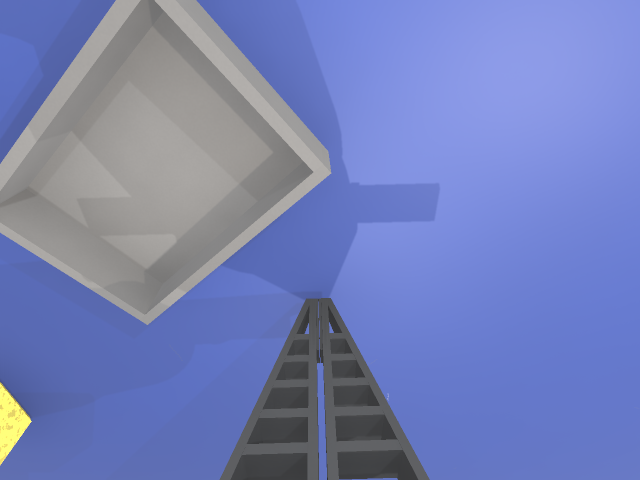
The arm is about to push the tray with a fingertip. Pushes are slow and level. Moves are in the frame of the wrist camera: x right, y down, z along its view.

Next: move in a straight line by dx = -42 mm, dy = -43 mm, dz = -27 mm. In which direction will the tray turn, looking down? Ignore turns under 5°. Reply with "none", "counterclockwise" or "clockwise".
none
